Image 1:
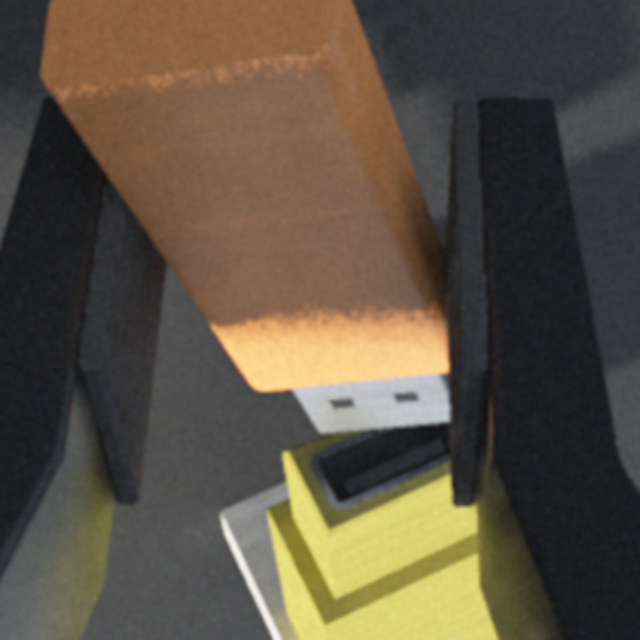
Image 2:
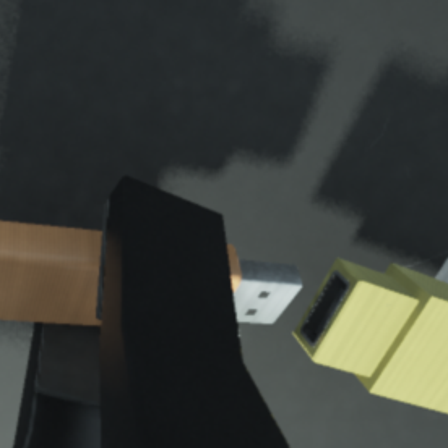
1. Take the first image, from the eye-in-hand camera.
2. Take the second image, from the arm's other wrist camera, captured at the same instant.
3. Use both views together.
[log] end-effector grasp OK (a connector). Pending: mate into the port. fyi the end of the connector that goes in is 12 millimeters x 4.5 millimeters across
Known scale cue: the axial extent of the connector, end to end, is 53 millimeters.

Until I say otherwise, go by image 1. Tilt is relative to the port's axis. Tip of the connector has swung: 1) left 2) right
2
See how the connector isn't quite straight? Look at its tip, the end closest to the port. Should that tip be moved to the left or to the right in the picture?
Left
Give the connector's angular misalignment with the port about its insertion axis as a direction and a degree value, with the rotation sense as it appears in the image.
clockwise 26.5 deg
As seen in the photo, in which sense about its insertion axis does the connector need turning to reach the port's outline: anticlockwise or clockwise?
anticlockwise
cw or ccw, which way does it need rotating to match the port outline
ccw
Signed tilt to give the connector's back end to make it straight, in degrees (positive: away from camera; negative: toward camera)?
+5.5°
